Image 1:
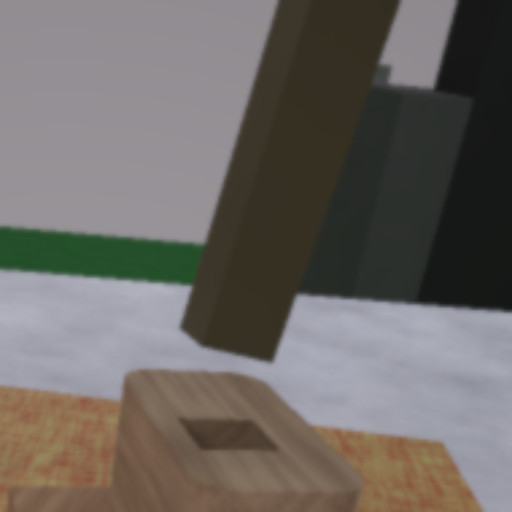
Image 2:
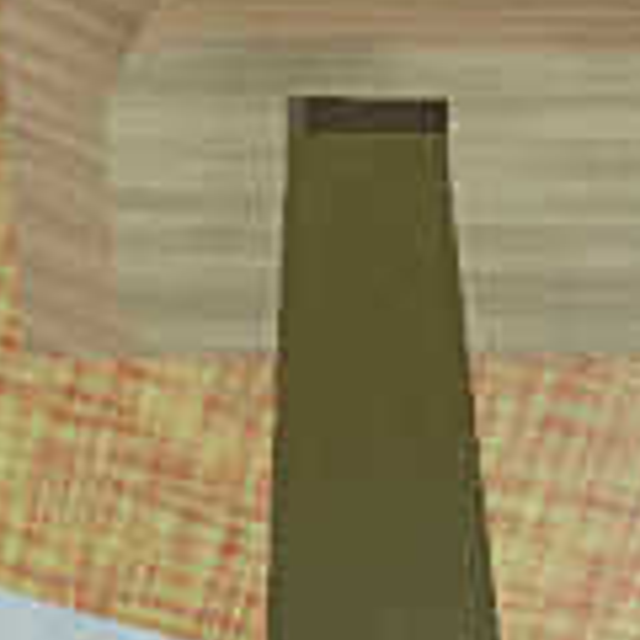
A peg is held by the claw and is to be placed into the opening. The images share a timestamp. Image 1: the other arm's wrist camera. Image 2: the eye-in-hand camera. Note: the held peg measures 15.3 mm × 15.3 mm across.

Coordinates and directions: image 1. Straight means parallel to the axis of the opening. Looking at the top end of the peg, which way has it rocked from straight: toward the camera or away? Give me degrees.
Away from the camera, 7°
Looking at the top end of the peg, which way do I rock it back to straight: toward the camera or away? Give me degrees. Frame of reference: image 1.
Toward the camera, 7°
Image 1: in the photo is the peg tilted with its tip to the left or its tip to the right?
left
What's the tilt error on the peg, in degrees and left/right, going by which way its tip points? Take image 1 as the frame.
8° left
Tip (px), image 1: (224, 345)
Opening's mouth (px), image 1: (227, 434)
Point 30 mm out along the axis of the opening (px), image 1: (256, 287)
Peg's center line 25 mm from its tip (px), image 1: (268, 213)
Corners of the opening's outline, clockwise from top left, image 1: (177, 418), (252, 420), (281, 451), (200, 449)
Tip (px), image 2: (367, 201)
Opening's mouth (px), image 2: (366, 174)
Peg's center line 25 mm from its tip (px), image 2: (371, 347)
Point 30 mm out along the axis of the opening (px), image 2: (352, 284)
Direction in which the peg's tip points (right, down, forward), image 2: [-0.08, -0.44, 0.89]
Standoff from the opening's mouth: 18 mm
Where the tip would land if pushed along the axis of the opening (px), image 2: (374, 140)
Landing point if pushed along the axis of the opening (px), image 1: (209, 432)
